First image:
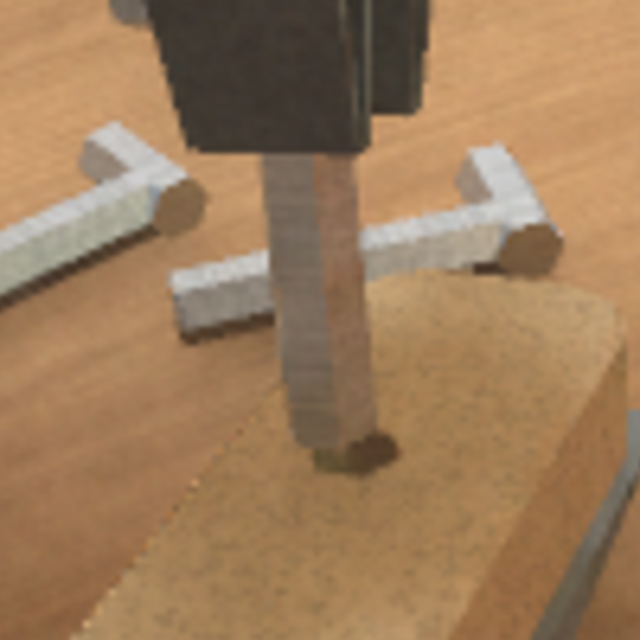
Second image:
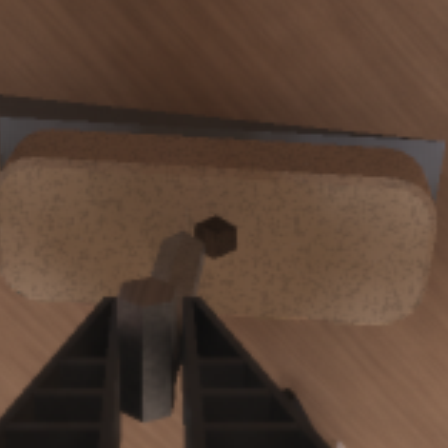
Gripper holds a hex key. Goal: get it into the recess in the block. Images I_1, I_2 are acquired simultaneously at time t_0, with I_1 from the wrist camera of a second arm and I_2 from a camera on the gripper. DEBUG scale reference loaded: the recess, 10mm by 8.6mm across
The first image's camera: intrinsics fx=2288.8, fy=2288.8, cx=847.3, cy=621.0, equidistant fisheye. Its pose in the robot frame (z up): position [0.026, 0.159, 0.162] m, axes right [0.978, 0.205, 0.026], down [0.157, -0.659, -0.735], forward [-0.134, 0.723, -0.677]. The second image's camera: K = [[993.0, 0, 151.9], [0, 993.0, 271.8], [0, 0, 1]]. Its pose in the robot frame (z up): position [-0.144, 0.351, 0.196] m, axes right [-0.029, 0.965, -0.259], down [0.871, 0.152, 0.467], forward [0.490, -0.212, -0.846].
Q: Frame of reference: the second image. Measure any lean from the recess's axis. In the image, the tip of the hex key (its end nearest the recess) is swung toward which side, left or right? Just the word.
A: right
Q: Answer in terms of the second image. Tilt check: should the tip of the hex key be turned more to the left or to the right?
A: left
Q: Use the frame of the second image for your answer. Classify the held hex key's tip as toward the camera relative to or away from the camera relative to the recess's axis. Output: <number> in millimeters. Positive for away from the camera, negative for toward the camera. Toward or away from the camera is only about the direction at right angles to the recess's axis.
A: 1.0
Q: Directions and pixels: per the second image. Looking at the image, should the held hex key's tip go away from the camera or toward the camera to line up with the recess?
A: toward
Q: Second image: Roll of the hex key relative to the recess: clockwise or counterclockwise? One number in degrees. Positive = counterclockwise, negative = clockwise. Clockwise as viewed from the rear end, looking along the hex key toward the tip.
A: 1
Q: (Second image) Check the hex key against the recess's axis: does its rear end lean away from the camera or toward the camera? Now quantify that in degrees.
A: toward, 1°
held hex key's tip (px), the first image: (333, 429)
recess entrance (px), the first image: (354, 452)
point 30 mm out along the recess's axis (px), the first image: (337, 172)
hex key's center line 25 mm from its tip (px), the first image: (309, 192)
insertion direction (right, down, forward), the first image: [-0.05, 0.82, 0.57]
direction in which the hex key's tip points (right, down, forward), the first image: [-0.03, 0.81, 0.59]
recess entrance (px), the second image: (215, 237)
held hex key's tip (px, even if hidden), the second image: (183, 251)
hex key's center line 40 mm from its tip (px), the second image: (152, 363)
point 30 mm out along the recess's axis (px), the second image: (204, 316)
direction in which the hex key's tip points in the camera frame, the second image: [0.15, -0.46, 0.87]
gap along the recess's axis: 5.9 mm
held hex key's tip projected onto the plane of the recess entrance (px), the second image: (186, 237)
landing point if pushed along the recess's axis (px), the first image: (337, 482)
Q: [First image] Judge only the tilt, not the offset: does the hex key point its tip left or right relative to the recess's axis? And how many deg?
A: right, 2°
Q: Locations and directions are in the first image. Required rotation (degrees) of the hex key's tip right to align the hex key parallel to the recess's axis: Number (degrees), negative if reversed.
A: -2
